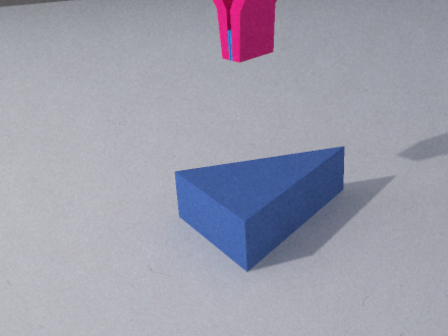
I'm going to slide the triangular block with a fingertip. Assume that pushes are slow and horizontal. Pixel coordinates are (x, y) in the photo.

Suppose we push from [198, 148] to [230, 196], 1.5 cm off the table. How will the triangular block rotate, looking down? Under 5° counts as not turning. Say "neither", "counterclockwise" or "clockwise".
counterclockwise
